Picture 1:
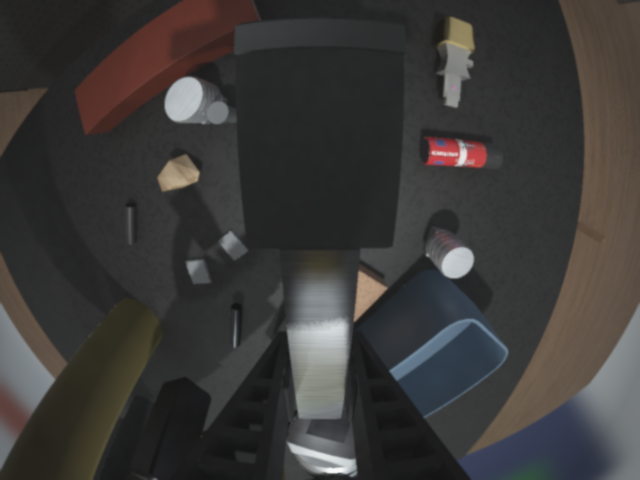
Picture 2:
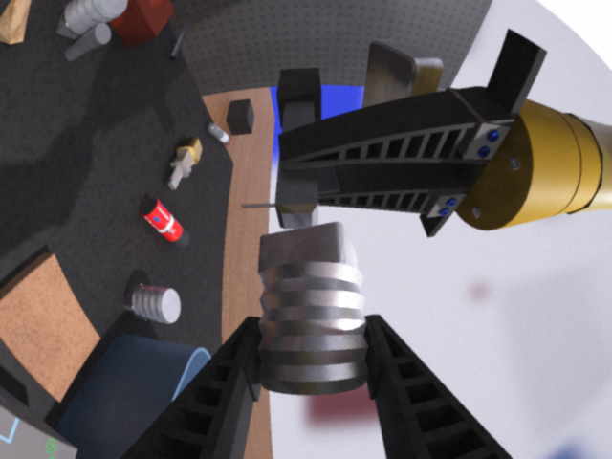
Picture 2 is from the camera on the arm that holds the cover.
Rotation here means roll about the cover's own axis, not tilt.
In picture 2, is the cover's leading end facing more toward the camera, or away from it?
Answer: away
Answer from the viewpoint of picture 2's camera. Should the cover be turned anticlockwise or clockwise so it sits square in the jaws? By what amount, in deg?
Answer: clockwise, 18°
